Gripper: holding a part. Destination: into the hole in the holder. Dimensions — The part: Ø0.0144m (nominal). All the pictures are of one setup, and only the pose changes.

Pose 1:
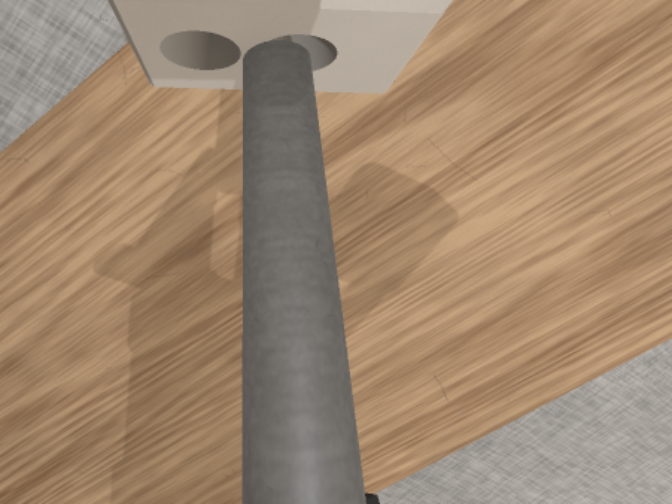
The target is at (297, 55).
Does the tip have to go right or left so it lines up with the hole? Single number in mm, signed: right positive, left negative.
+4.5
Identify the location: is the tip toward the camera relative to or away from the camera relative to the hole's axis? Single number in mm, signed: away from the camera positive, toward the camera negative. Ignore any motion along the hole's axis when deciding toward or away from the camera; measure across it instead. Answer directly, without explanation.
-1.9
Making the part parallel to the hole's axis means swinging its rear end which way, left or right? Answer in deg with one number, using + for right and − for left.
-3

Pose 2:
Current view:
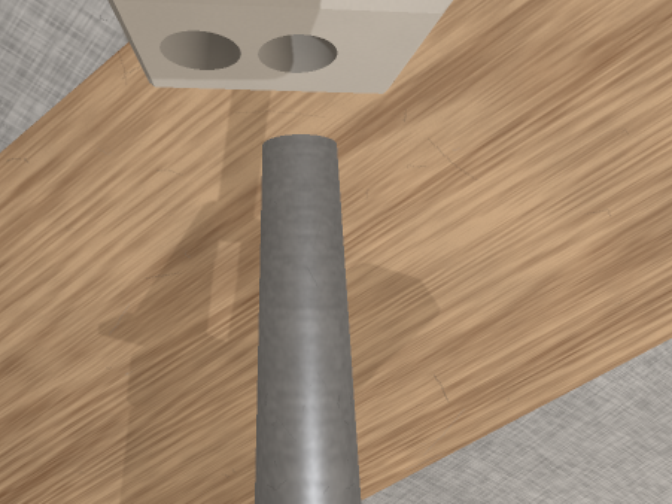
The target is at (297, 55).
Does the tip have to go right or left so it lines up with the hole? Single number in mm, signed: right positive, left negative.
0.0
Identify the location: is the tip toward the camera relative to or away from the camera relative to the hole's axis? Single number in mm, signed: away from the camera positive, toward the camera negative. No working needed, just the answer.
0.0
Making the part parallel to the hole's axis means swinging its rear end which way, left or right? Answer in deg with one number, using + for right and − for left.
0

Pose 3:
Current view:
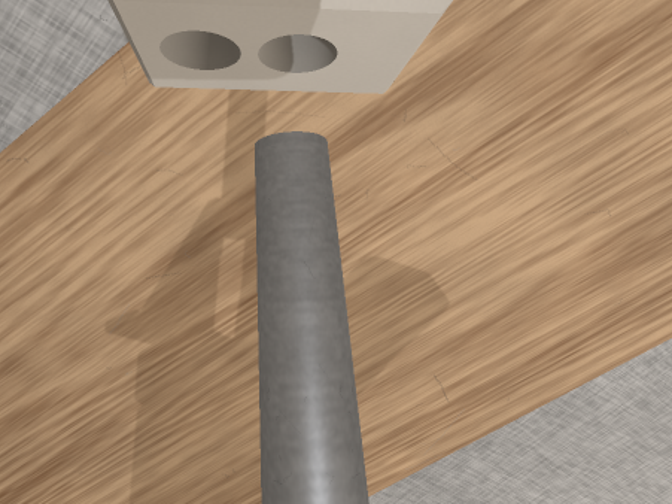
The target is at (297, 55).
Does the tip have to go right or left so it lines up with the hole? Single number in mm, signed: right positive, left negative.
+1.7
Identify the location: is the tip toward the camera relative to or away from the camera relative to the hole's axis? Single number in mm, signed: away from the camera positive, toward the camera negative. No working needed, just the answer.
+1.2
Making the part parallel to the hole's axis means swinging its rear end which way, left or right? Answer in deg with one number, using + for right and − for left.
-3

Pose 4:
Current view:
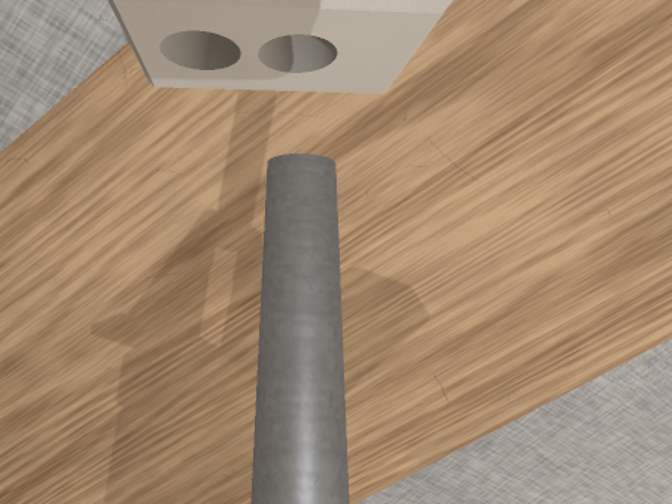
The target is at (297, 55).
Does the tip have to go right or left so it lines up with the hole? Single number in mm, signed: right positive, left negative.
-0.3
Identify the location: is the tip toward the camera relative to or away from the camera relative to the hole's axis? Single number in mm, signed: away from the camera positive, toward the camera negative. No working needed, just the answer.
+8.5
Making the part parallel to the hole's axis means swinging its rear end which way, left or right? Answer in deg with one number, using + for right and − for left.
+2

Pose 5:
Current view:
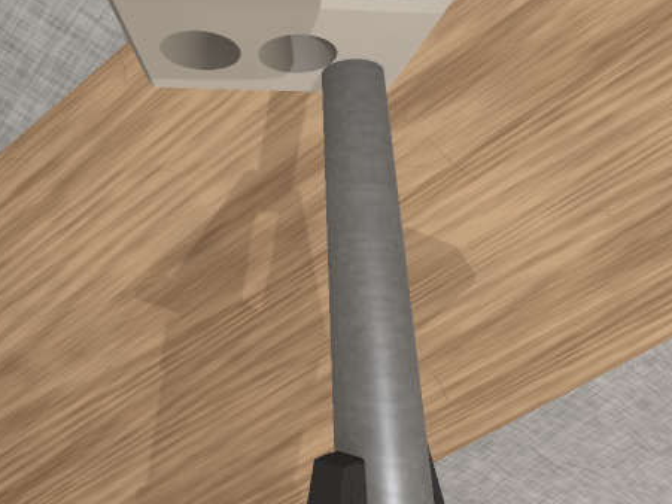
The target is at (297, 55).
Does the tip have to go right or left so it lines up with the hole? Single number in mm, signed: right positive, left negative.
-12.1
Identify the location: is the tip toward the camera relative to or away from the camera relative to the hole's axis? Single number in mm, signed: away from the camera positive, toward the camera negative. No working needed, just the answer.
+10.0
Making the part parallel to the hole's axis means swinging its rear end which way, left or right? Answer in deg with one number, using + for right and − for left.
+1

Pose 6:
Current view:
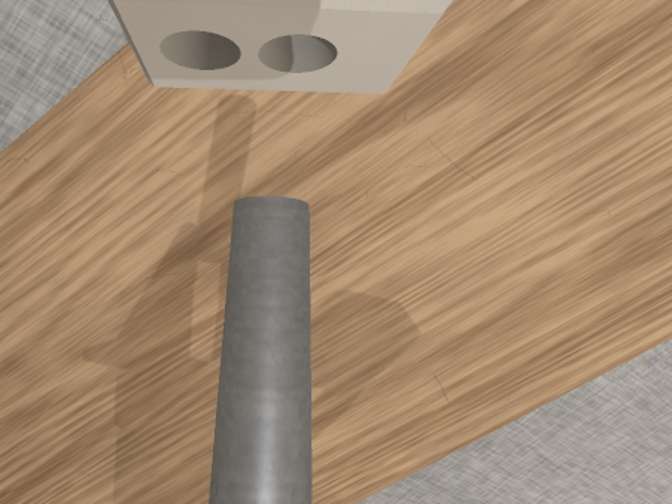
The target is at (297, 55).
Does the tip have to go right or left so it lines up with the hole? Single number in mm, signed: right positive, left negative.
+5.4
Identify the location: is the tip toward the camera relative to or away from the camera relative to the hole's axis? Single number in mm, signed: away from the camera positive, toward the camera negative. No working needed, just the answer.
+3.9
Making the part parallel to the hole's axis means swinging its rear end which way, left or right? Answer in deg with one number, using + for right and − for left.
+2

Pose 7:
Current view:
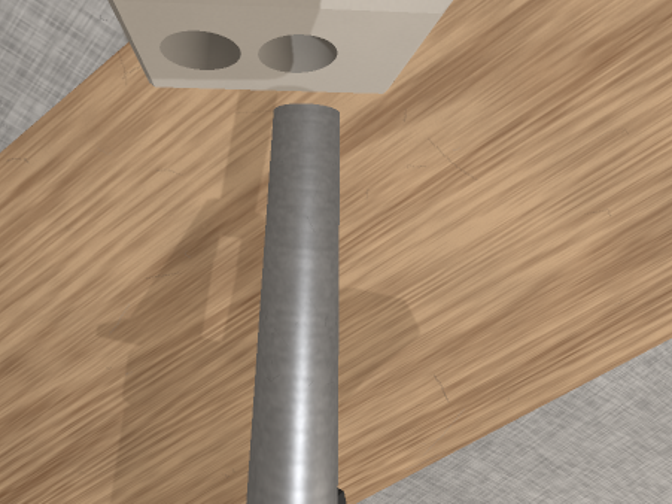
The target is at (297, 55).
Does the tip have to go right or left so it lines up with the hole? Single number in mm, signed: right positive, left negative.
-1.6
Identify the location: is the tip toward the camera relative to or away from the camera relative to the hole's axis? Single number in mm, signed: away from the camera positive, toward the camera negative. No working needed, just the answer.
+6.1
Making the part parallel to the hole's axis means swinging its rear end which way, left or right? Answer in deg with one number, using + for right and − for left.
+4

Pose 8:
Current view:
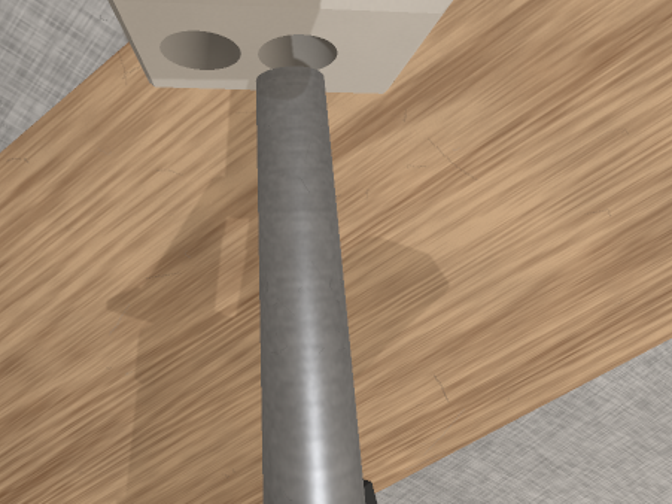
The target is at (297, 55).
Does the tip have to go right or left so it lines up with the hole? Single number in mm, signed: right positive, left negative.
+1.7
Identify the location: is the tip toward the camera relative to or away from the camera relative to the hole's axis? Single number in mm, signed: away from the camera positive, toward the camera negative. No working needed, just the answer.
-0.1
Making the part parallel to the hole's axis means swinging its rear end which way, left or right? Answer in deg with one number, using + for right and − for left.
-2
